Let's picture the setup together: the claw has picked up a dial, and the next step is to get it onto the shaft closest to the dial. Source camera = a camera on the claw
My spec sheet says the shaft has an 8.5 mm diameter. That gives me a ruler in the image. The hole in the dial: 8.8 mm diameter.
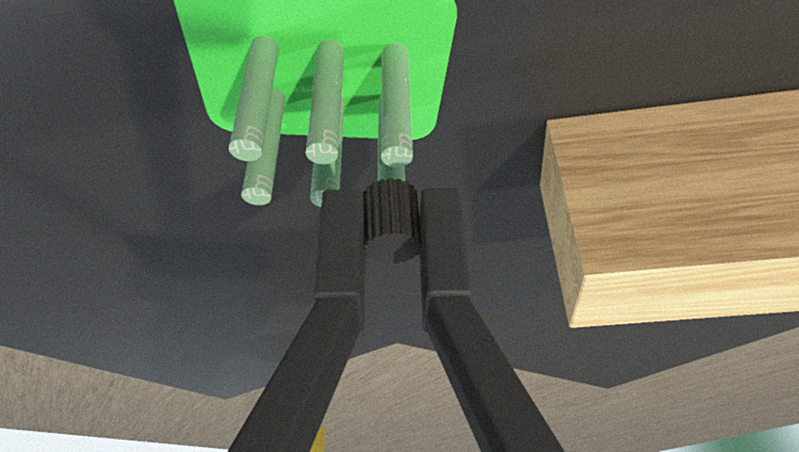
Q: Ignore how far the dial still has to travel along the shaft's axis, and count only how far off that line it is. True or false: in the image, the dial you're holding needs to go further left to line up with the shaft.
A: False
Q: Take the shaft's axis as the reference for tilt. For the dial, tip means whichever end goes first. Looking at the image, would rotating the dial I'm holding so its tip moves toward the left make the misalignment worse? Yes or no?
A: Yes
